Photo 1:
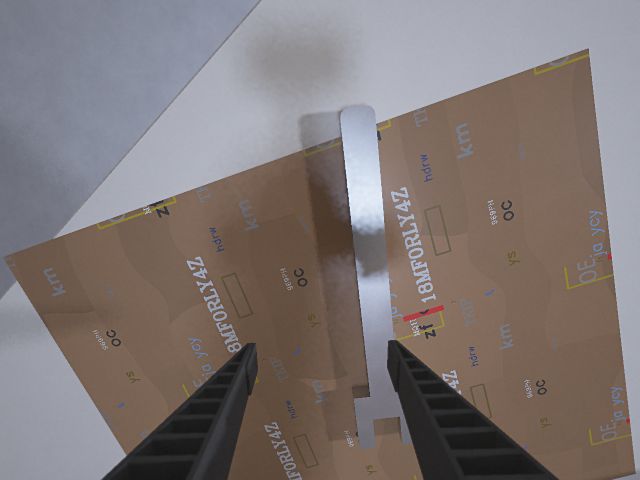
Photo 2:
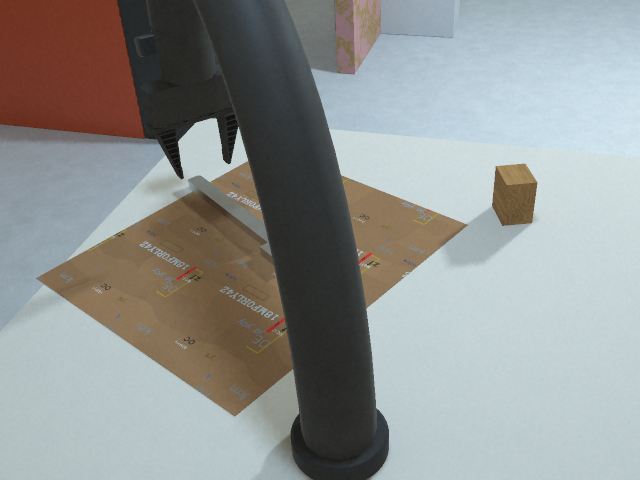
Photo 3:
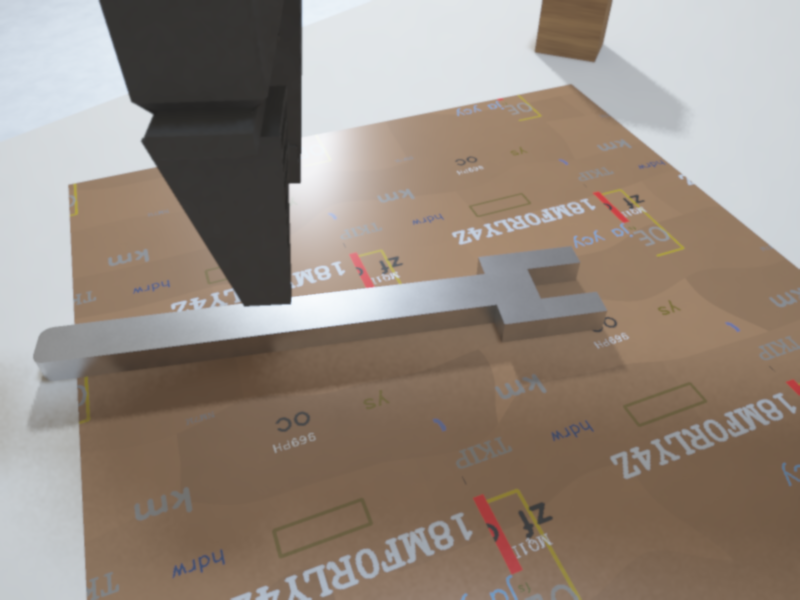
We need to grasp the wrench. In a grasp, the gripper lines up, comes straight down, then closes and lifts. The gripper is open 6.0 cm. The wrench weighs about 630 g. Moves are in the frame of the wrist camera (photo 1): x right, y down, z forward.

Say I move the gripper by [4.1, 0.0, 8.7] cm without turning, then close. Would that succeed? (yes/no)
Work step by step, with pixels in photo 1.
Open fingertips: [336, 311] and [417, 310]
Their height above the table: 0.5 cm
Way in: clear.
The fingers overlap it by 0.8 cm from their tips.
Width at the pads: 2.2 cm
Once gripped, the pads press on it about 5° from head-on.
Weight: about 630 g
Center of mass: [375, 312], 0.1 cm horizontally from the middle of where it's gripped
The pads can hold that.
Answer: yes

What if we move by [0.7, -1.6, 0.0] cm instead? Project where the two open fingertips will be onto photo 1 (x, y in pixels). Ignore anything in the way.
[271, 322] and [401, 319]

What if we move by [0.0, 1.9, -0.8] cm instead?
[253, 407] and [391, 405]

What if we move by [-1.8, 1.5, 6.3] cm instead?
[249, 342] and [339, 340]

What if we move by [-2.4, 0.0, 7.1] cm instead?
[243, 317] and [330, 316]

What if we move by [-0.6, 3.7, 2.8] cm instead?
[256, 405] and [365, 402]

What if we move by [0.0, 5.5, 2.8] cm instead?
[267, 438] and [376, 435]

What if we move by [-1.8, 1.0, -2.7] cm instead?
[195, 409] and [355, 405]
